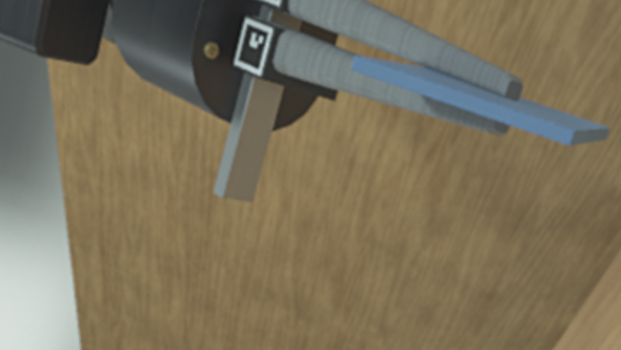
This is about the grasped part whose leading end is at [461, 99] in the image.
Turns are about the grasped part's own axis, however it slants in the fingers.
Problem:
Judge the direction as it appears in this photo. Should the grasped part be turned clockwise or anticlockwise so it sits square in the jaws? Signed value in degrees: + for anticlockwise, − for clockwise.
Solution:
-2
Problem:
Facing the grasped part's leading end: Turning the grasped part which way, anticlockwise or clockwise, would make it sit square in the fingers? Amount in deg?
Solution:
2° clockwise
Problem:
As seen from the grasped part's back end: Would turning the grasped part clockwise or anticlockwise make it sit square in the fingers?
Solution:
Anticlockwise
